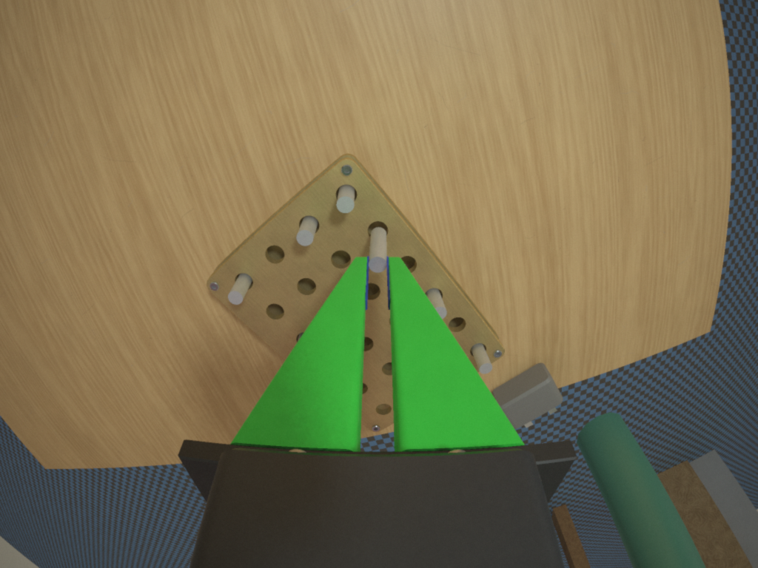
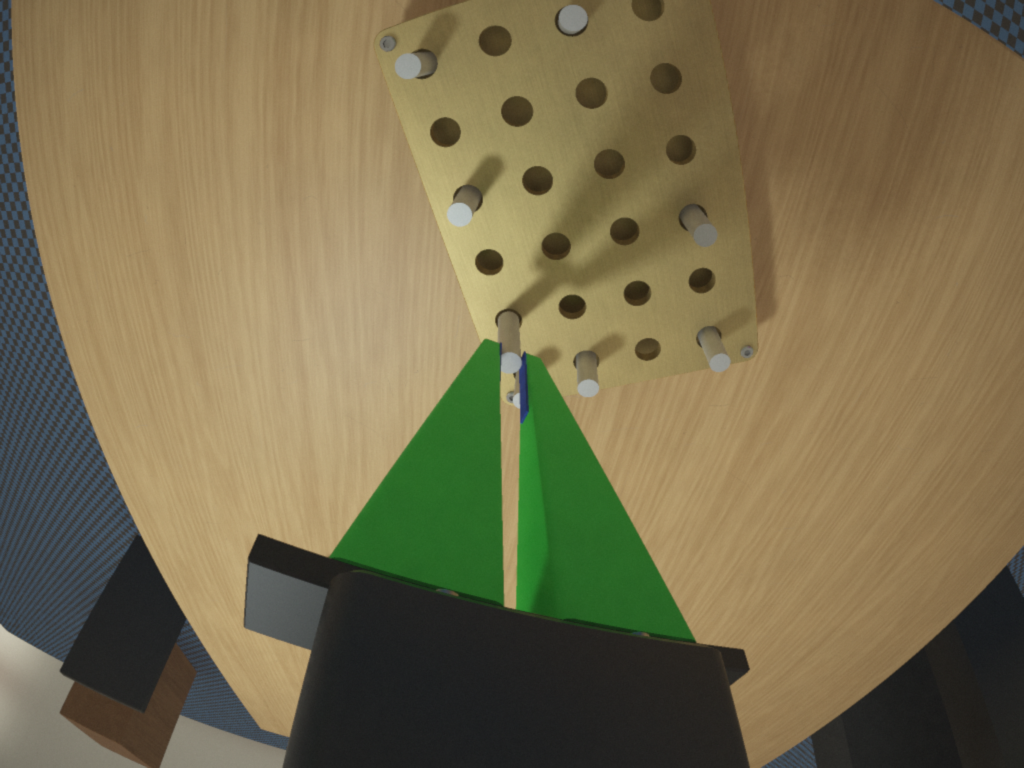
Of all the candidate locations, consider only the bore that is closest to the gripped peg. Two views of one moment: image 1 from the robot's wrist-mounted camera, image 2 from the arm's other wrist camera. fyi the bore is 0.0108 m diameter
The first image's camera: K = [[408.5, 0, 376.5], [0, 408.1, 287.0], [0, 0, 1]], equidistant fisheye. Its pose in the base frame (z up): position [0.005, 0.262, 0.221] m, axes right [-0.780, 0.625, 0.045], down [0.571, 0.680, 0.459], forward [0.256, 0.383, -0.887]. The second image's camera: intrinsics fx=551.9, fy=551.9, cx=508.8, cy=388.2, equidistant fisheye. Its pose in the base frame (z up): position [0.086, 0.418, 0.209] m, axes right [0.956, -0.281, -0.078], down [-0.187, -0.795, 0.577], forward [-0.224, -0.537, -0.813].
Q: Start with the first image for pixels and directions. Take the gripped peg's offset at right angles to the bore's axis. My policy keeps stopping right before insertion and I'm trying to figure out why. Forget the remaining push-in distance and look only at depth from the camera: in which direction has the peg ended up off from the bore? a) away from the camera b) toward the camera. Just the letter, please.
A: a
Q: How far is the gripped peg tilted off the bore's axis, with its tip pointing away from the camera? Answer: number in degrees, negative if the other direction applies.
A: -4
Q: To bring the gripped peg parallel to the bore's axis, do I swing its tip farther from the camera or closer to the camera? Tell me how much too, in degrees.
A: 4° farther
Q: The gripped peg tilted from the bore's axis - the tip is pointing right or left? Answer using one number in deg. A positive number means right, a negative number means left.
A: 4
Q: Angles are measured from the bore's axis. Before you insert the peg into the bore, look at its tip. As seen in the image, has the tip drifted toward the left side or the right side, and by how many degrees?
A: The right side, 4 degrees
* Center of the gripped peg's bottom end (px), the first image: (378, 234)
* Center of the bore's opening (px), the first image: (377, 230)
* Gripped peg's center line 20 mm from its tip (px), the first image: (378, 251)
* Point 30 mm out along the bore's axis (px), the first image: (380, 252)
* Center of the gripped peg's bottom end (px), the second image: (508, 321)
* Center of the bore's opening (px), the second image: (508, 320)
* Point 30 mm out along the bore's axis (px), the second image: (501, 362)
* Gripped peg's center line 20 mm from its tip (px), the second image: (509, 345)
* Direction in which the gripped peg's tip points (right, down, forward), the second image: [-0.01, -0.53, 0.85]
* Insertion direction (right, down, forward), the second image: [0.08, -0.58, 0.81]
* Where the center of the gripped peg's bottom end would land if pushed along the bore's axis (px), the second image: (508, 318)
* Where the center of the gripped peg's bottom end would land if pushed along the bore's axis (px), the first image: (378, 232)
